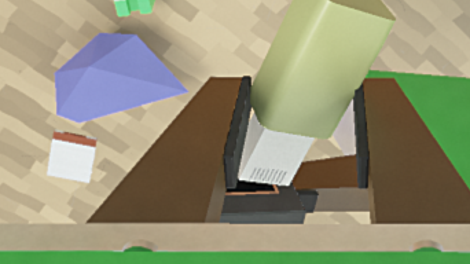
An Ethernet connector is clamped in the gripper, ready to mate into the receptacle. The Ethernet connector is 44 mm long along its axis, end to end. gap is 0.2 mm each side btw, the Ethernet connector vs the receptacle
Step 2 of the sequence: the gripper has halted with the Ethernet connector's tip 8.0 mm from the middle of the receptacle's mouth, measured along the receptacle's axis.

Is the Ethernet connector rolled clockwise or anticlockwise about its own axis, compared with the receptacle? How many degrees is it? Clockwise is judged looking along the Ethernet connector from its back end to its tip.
3.3° anticlockwise

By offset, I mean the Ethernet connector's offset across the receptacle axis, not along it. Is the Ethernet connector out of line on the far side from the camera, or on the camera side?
On the camera side, 6.9 mm.

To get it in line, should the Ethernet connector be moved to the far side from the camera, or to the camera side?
To the far side from the camera, 6.9 mm.

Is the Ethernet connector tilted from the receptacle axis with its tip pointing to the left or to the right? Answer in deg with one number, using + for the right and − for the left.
-13.5

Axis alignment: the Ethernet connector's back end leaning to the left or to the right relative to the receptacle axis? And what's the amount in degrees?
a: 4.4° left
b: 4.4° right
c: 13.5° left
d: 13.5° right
d

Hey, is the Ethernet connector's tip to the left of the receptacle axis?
No

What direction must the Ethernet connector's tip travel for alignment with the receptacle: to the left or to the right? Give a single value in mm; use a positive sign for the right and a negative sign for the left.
-2.4

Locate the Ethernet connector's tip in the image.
(259, 173)

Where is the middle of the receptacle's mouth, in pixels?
(246, 183)

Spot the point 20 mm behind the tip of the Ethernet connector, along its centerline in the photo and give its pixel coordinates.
(298, 97)

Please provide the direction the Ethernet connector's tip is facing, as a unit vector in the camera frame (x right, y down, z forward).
[-0.44, 0.78, 0.44]

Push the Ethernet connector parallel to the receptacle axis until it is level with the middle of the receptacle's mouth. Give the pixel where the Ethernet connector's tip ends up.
(253, 203)

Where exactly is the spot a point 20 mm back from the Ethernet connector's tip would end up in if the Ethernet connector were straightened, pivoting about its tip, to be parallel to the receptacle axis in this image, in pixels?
(276, 90)

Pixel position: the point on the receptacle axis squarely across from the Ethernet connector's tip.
(252, 153)
